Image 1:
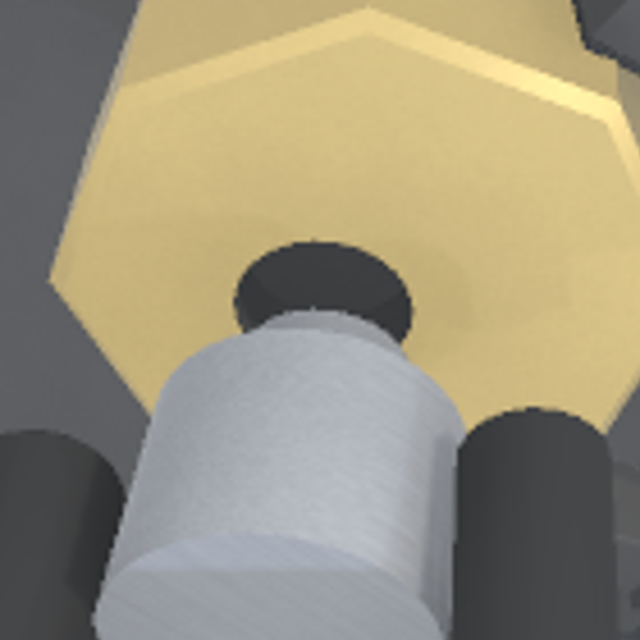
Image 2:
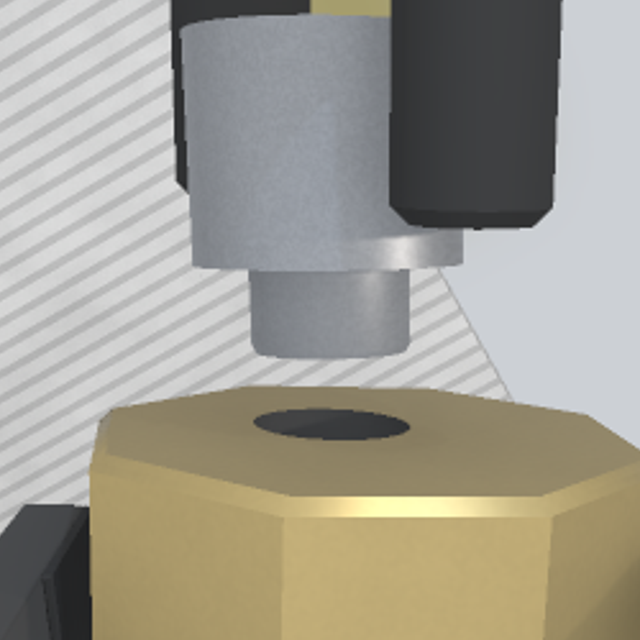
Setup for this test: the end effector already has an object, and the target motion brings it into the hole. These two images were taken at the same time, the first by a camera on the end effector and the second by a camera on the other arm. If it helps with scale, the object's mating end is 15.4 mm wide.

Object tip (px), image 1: (326, 372)
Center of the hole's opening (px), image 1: (323, 309)
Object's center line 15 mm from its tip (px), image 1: (300, 503)
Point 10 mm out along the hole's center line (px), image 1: (314, 387)
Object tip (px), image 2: (331, 351)
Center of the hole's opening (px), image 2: (332, 423)
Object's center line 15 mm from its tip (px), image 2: (327, 192)
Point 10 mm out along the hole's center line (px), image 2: (335, 323)
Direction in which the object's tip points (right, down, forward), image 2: [0.00, 0.97, 0.24]
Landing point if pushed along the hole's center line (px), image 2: (329, 425)
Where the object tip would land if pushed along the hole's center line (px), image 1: (332, 316)

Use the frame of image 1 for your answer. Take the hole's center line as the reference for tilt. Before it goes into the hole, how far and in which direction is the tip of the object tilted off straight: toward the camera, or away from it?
2° toward the camera

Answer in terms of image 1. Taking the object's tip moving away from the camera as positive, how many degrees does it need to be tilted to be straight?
2°

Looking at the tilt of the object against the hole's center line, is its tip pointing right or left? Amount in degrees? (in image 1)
3 degrees right

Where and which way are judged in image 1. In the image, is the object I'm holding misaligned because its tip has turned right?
Yes
